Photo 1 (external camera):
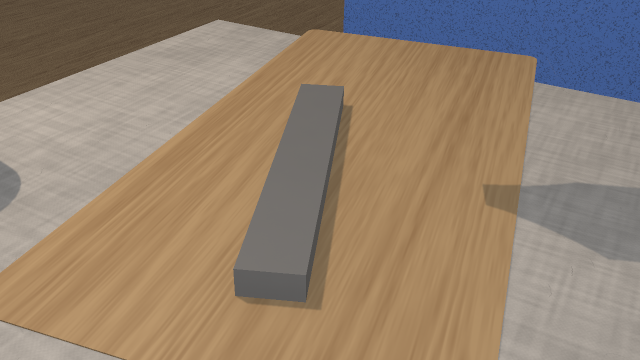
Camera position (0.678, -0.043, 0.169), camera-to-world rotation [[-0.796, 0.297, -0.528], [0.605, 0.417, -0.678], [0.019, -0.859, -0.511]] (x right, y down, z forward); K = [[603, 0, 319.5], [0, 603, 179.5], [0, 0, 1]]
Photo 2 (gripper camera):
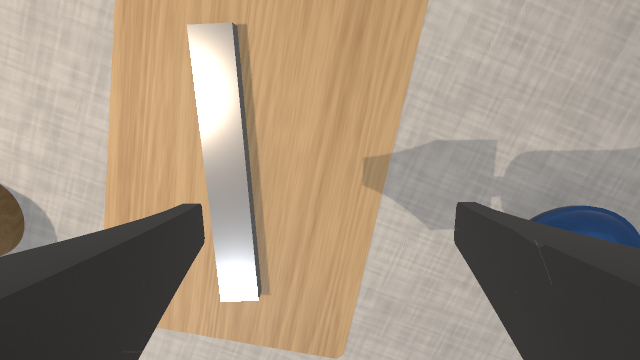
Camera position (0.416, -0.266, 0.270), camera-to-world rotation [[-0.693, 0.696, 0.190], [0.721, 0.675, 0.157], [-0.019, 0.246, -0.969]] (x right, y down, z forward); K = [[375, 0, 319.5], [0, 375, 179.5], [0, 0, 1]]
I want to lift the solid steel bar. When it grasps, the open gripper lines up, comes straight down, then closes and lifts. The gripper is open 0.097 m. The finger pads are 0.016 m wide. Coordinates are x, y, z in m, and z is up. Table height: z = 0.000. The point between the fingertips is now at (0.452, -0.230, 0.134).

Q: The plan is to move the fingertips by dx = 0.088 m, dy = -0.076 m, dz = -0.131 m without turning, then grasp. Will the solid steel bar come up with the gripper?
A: No

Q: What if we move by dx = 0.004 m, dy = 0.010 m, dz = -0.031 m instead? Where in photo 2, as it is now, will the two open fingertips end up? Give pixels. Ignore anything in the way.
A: (236, 218) and (442, 218)

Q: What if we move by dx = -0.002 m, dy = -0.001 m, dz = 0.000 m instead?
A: (204, 216) and (457, 215)

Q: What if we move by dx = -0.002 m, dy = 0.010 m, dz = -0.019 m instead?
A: (237, 218) and (459, 218)

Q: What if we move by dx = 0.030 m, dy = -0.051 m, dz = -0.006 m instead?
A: (62, 183) and (305, 181)
